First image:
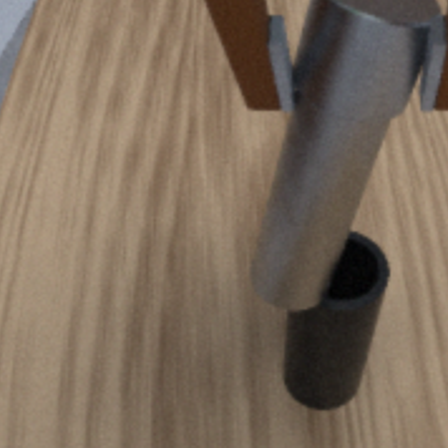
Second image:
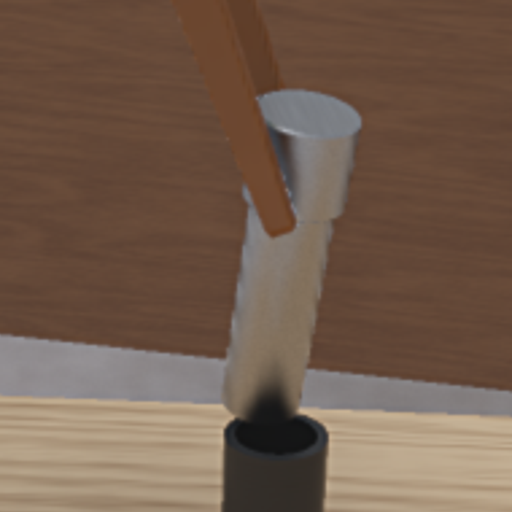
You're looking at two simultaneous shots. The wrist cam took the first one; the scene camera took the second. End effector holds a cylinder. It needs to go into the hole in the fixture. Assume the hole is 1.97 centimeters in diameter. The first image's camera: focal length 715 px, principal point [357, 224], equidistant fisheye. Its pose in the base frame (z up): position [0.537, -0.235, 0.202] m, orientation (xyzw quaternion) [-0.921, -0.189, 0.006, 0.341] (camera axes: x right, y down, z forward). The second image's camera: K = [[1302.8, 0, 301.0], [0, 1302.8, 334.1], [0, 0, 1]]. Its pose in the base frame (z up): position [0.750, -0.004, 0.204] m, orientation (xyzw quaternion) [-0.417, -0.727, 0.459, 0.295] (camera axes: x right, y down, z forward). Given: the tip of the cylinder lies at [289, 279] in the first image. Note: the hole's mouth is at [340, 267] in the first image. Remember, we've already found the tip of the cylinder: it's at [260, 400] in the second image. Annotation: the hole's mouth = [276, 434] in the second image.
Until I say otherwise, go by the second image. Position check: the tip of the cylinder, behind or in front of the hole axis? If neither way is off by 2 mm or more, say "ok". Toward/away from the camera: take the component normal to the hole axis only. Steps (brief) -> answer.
The second image: tip at [260, 400], hole at [276, 434]
The first image: tip at [289, 279], hole at [340, 267]
Let g be the gap along the axis, d the offset away from the second image's camera, and s the offset to the right in the second image
s ≈ -4.2 mm
In the second image it looks 8.1 mm out along the axis: 0.88 g + 0.47 d = 8.1
In the first image it looks -11.7 mm across the axis (right is positive): -0.97 d - 0.26 s = -11.7
Solving: g = 2.2 mm, d = 13.2 mm
Answer: behind
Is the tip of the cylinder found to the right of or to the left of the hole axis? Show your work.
Tip at [260, 400], hole at [276, 434]
Gap along the axis ≈ 2.1 mm
Pushed straight in, it lands at [260, 408]
Its miss has a component of 17.3 px to the left
Scale that way ≈ 4.16 px/mm
Offset = 17.3 / 4.16 = 4.2 mm
Answer: left
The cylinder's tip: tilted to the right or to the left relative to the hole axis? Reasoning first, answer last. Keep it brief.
Tip at [260, 400]
50 mm back along its center line: [290, 222]
If it were straight, that would be at [268, 205]
The difference has a component of 22.8 px to the right
At about 4.43 px/mm, that's 22.8 / 4.43 = 5.1 mm
Its top leans asin(5.1 / 50) = 6° that way, so its tip points to the left
Answer: left
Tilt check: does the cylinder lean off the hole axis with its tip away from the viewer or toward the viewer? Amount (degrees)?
away, 10°
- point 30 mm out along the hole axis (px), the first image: [353, 187]
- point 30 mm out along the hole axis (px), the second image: [281, 317]
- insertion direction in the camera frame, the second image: [-0.05, 0.91, 0.40]
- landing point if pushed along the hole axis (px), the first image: [288, 283]
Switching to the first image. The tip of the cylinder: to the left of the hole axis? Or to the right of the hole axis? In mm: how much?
left, 12.1 mm
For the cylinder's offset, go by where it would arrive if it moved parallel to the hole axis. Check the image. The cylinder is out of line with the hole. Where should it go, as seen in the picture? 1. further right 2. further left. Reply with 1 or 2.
1
